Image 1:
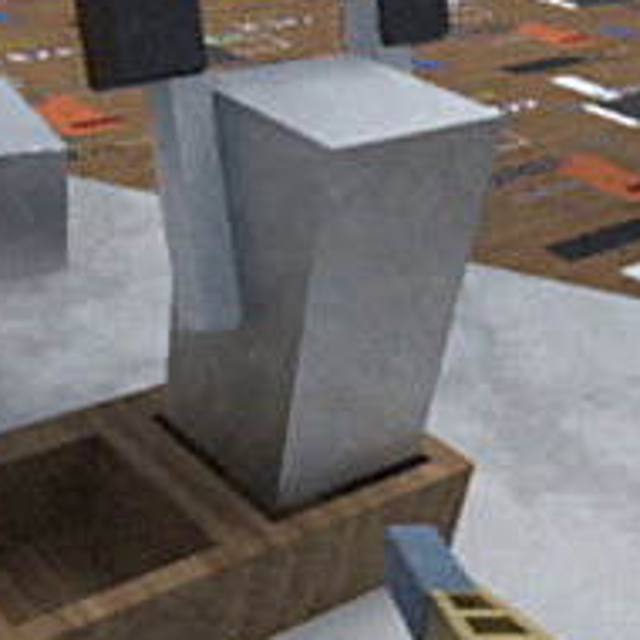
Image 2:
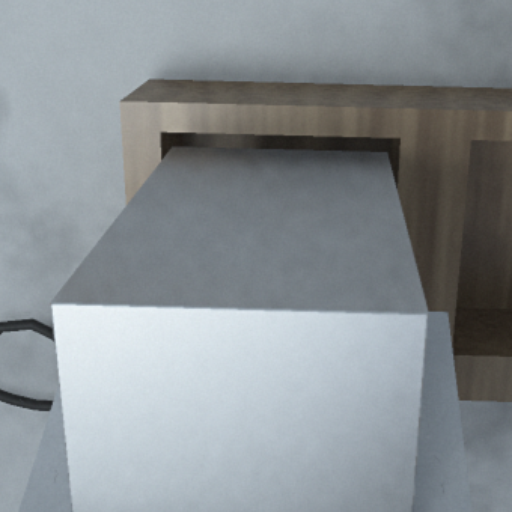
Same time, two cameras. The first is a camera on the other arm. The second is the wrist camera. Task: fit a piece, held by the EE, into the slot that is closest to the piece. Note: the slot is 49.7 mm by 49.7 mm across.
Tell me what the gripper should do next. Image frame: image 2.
It's lined up and straight, so slide it straight in.
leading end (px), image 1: (289, 435)
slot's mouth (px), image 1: (289, 438)
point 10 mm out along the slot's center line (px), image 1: (294, 403)
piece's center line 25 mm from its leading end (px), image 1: (304, 343)
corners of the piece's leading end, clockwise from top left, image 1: (163, 415), (301, 372), (418, 455), (275, 511)
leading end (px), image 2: (279, 249)
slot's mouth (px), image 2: (279, 247)
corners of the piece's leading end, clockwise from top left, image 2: (172, 146), (387, 151), (376, 344), (180, 338)
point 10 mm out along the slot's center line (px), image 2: (276, 264)
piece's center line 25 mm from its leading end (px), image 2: (271, 296)
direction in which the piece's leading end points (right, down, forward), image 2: [0.02, -0.36, 0.93]
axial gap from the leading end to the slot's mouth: 1.0 mm
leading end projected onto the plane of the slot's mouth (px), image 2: (279, 248)
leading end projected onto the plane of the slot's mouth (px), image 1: (289, 438)
